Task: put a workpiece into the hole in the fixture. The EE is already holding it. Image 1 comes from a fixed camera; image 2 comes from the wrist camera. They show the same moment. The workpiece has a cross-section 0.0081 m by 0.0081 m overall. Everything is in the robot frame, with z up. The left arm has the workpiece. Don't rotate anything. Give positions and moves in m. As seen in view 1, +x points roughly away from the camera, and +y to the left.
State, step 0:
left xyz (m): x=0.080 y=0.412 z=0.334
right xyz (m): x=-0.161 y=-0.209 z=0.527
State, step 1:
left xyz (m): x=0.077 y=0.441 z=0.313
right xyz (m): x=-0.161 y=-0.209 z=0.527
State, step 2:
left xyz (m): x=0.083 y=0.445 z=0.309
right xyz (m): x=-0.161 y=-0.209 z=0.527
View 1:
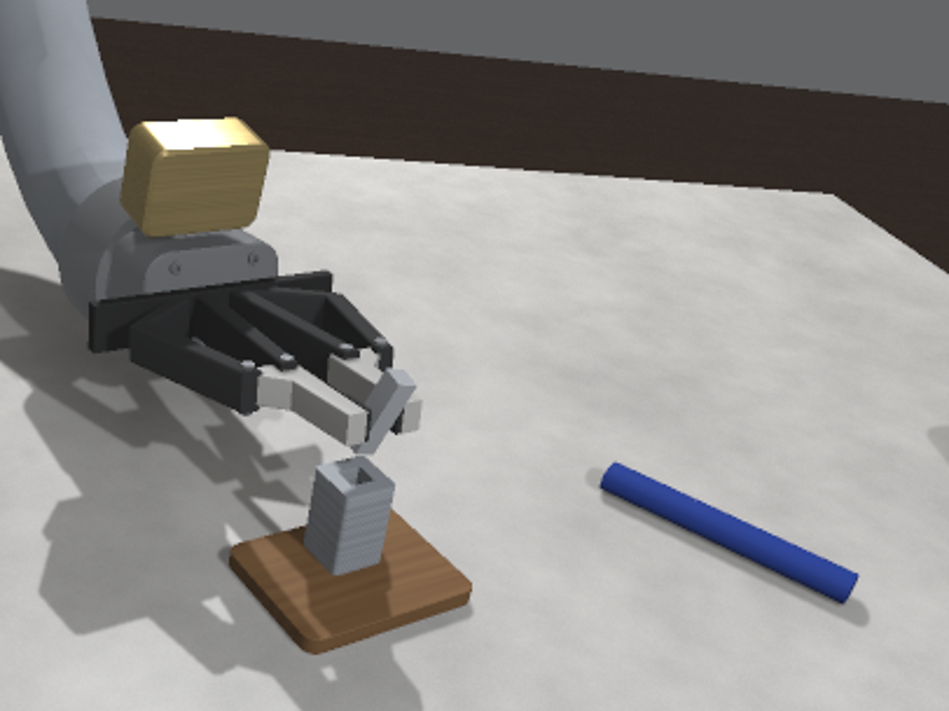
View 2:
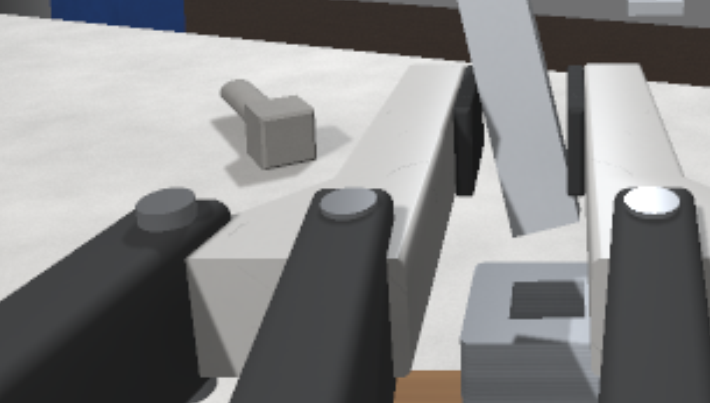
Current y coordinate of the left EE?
0.445 m
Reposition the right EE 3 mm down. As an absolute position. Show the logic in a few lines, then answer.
Now at x=-0.161 y=-0.209 z=0.527
Move by x=0.000 y=0.000 z=-0.003
x: -0.161 + 0.000 = -0.161
y: -0.209 + 0.000 = -0.209
z: 0.527 - 0.003 = 0.524
Final answer: x=-0.161 y=-0.209 z=0.524
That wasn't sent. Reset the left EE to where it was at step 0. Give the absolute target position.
x=0.080 y=0.412 z=0.334
